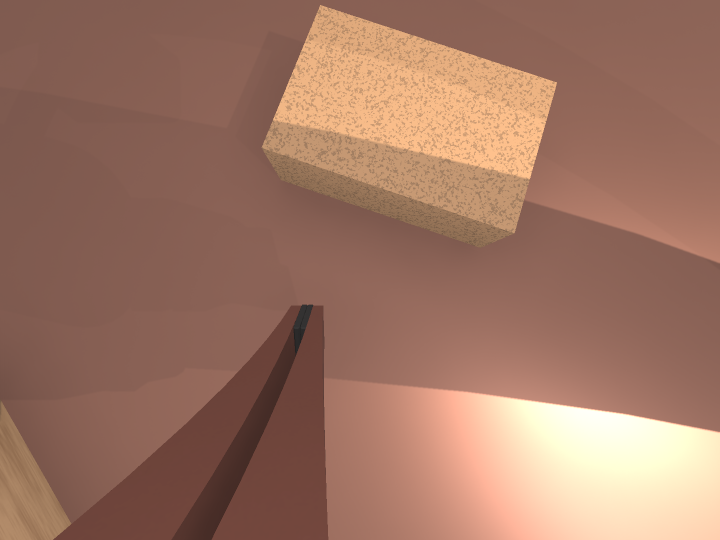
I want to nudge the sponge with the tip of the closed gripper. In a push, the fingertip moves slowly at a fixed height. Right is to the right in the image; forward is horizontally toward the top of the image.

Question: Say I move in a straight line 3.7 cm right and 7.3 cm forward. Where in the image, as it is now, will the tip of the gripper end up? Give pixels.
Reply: (393, 159)

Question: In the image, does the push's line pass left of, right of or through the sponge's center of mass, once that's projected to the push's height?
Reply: Through it

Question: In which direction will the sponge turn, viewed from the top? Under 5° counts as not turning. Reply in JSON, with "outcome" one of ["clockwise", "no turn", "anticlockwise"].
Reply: {"outcome": "no turn"}

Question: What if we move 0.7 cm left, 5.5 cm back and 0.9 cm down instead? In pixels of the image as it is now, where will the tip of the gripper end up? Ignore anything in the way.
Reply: (293, 451)
